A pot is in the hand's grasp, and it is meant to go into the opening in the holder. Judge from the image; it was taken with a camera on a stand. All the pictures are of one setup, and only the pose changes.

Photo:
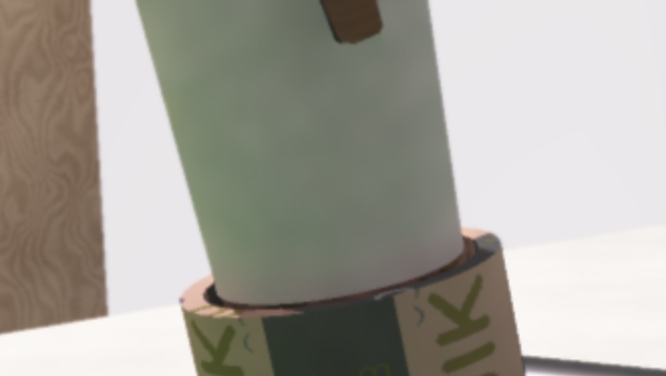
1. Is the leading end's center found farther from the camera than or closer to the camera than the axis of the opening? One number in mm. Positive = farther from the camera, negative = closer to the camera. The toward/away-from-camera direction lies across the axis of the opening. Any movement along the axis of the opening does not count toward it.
0.0

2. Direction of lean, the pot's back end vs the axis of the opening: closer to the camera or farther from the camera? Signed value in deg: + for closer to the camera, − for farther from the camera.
0

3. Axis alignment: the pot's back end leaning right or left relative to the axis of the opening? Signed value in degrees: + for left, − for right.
0
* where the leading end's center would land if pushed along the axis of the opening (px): (341, 269)

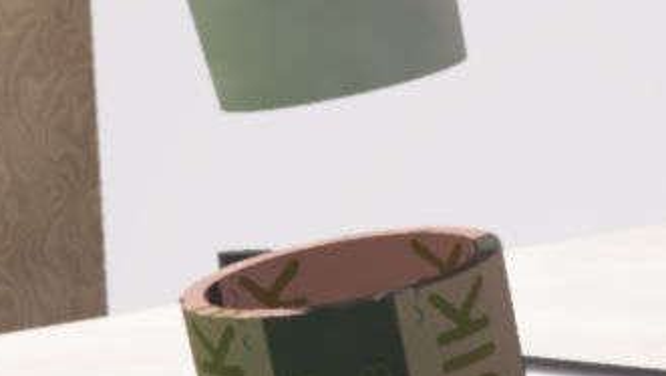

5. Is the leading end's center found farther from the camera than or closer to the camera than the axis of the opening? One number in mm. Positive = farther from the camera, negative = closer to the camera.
+3.8

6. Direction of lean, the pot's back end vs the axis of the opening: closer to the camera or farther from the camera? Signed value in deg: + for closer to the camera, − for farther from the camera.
-2

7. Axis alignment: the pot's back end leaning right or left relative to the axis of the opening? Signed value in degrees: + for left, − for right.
+2
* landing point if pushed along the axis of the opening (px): (380, 255)

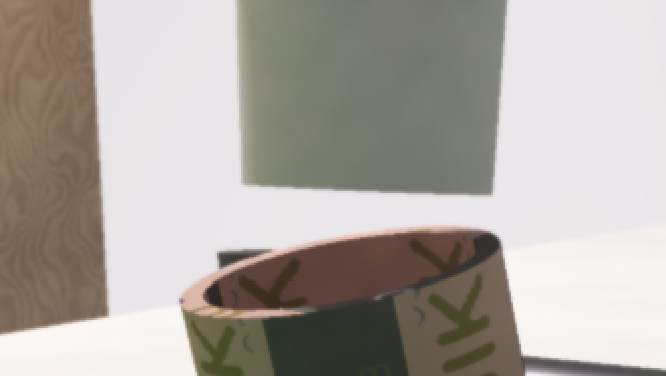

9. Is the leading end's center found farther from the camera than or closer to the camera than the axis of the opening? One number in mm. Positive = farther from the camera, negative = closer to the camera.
+2.7

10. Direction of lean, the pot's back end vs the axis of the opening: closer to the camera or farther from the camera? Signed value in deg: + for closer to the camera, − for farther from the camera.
-10

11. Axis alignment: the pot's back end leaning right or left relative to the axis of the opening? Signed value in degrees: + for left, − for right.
-13
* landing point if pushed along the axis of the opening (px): (382, 257)

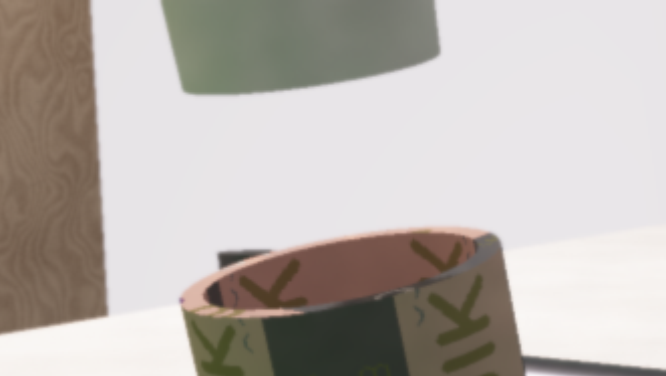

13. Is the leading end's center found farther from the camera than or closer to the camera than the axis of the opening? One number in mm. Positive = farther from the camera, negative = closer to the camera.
-4.3

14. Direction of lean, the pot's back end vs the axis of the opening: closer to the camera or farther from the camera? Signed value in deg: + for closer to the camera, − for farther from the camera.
-1

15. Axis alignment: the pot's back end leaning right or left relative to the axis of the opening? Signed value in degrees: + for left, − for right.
-2
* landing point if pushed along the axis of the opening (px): (354, 274)

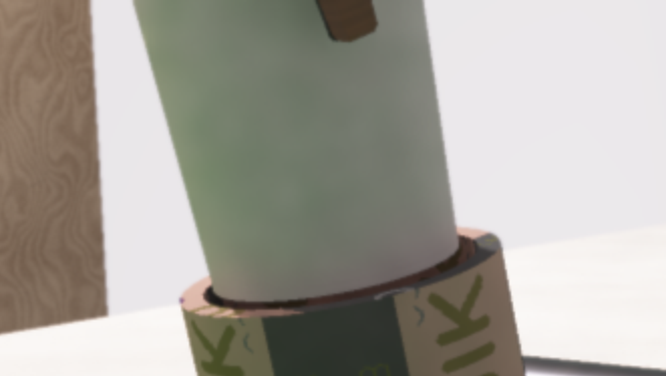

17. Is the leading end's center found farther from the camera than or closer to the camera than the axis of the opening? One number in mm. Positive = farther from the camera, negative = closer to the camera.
+2.0

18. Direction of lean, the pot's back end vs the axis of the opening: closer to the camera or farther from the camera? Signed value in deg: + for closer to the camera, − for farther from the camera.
0

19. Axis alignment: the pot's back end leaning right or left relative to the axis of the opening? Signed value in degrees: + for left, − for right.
0
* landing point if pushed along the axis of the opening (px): (337, 266)

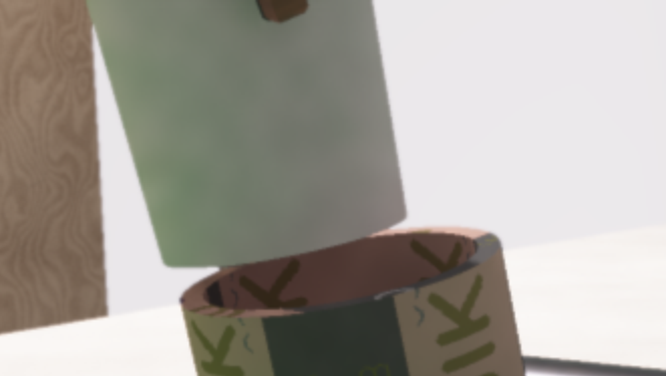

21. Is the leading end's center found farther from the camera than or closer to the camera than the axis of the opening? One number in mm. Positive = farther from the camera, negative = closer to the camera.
+5.7

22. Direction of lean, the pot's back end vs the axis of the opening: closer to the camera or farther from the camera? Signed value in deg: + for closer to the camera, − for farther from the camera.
-4

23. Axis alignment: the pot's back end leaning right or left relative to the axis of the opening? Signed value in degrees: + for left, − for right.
0
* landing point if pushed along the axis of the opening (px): (292, 268)

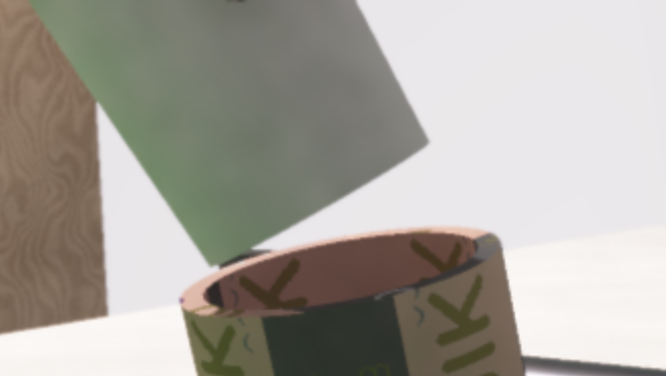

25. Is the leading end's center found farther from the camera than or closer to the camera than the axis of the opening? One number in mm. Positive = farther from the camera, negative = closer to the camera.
-2.0

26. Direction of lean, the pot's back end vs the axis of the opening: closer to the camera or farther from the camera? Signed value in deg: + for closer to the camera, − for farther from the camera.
-8

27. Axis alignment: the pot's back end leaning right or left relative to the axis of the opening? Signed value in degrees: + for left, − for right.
+19
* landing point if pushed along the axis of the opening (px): (335, 274)

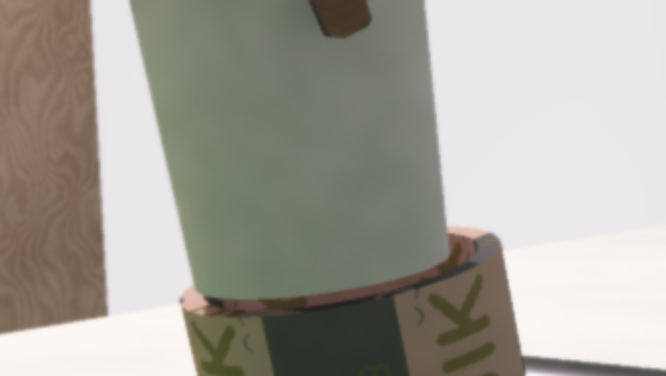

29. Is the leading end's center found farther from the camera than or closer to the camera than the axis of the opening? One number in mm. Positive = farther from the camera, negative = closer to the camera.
-6.5

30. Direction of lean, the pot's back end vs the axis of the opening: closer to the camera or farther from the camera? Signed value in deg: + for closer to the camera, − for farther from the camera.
-2

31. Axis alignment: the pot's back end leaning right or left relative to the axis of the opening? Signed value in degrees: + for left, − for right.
-3
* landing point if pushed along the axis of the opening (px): (326, 283)
